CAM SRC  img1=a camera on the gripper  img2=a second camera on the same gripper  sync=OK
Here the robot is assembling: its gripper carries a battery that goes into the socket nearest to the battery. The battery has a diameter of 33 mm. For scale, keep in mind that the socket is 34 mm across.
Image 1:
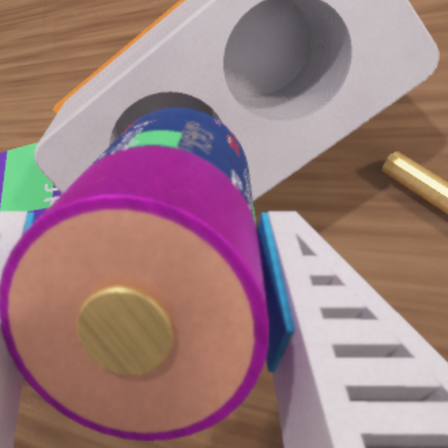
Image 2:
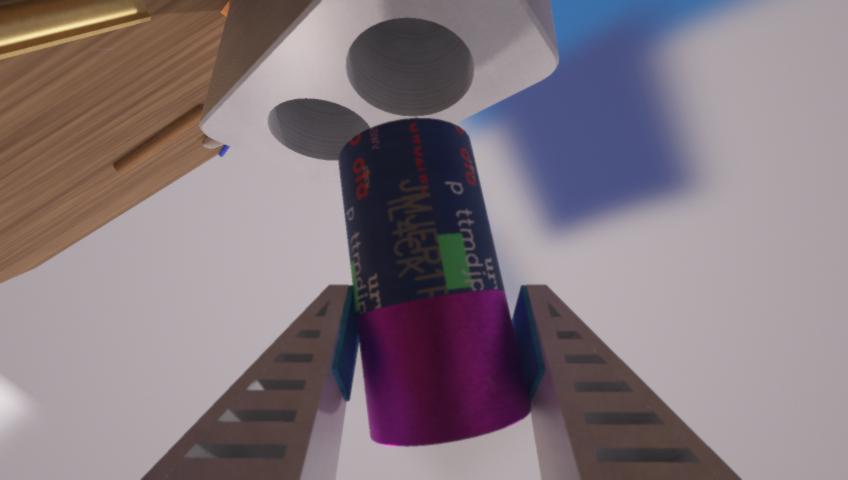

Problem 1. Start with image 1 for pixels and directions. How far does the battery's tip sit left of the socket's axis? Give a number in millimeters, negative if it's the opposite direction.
-1.2
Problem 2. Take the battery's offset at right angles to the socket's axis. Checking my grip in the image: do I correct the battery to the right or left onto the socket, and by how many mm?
Left, 1.2 mm
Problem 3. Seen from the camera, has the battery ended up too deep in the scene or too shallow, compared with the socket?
Too shallow
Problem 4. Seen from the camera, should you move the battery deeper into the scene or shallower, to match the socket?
Deeper
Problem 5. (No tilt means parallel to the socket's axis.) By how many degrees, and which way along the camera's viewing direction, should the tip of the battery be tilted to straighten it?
6° toward the camera
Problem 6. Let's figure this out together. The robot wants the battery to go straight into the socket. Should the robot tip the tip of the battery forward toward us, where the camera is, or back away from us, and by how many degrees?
Forward toward us, 6 degrees.
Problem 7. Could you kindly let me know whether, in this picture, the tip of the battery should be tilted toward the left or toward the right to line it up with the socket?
The tip should be tilted toward the left.
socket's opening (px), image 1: (168, 150)
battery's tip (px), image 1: (177, 176)
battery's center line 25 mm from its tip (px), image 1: (164, 215)
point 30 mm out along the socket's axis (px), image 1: (175, 192)
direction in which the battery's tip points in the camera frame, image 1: [0.19, -0.24, 0.95]
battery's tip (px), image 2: (405, 156)
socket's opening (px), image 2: (410, 75)
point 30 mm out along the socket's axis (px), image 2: (408, 174)
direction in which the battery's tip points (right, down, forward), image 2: [-0.17, -0.95, 0.27]
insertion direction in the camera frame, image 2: [0.00, -0.94, 0.34]
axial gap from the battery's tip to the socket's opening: 24.0 mm
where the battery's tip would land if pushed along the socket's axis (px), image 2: (407, 80)
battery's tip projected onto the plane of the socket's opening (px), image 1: (171, 144)
